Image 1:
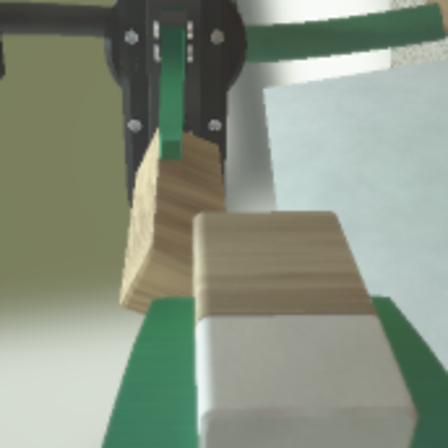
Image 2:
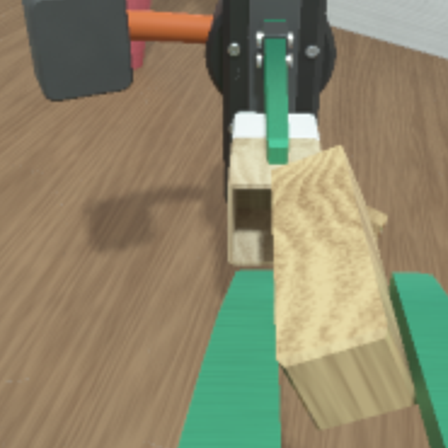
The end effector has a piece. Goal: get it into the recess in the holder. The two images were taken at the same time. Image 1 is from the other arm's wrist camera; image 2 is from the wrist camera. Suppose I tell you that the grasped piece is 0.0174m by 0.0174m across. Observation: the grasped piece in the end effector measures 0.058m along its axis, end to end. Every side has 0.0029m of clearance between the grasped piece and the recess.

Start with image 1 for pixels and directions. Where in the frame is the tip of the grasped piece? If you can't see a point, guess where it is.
(175, 292)

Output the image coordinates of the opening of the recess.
(262, 270)

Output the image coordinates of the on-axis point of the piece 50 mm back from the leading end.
(177, 171)

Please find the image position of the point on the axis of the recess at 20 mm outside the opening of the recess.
(252, 212)

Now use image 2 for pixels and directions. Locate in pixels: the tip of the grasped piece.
(318, 184)

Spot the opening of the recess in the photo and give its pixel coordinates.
(276, 226)

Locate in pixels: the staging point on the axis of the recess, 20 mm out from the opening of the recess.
(278, 278)

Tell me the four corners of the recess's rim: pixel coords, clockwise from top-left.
(232, 188), (324, 190), (318, 262), (232, 260)

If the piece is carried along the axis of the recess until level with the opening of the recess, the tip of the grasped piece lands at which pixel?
(316, 173)

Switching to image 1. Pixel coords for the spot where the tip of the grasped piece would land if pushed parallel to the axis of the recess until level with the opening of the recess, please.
(175, 310)

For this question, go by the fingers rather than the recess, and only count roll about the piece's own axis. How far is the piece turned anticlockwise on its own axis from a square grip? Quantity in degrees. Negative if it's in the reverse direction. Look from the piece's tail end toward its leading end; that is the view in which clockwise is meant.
24.2

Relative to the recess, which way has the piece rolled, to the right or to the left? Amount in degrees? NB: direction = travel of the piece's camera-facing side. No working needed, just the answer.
right, 24.2°

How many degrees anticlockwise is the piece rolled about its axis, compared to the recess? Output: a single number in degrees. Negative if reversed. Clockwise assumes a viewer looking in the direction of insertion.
24.2

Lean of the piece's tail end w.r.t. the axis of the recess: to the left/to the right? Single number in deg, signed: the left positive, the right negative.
0.0

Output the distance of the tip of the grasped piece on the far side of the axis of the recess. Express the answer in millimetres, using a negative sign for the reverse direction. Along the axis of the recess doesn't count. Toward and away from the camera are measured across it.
8

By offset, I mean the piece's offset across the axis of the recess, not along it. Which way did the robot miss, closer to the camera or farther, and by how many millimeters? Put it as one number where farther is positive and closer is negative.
+8 mm

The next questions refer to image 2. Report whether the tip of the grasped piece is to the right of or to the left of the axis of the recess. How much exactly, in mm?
right, 11 mm
